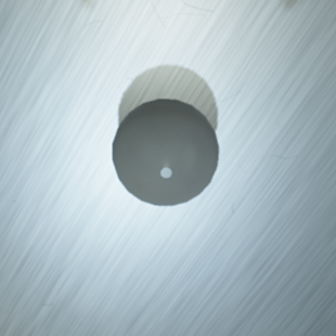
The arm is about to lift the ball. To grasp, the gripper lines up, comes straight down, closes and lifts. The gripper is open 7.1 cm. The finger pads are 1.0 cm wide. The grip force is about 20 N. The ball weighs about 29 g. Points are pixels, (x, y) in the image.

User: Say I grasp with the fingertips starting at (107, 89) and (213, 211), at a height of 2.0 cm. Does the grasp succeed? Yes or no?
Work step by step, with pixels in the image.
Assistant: Way in: clear.
The fingers overlap it by 2.5 cm from their tips.
Width at the pads: 4.5 cm
Once gripped, the pads press on it head-on.
Weight: about 29 g
Center of mass: (165, 152), 0.1 cm horizontally from the middle of where it's gripped
The pads can hold that.
Answer: Yes
